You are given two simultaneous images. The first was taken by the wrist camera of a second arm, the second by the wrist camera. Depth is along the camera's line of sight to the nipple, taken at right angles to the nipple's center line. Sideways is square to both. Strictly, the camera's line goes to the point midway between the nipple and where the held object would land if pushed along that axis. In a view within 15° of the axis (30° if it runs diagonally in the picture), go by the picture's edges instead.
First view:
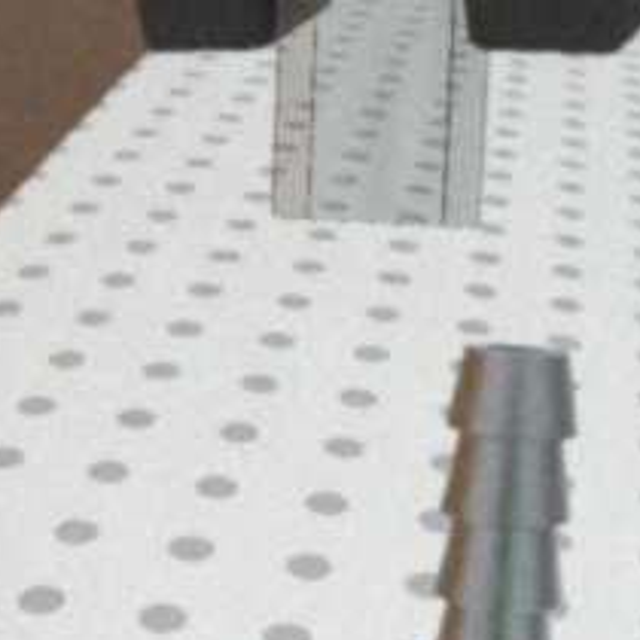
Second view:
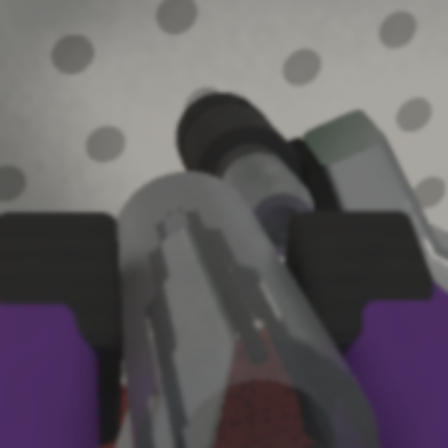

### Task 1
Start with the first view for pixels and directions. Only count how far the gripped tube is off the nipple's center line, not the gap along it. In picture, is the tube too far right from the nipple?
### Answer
No
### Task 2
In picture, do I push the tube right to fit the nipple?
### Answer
Yes
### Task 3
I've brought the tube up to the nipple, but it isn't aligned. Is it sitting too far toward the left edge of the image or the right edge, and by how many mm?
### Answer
The left edge, 9.3 mm
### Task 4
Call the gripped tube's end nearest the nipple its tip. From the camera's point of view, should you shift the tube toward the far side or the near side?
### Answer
The near side
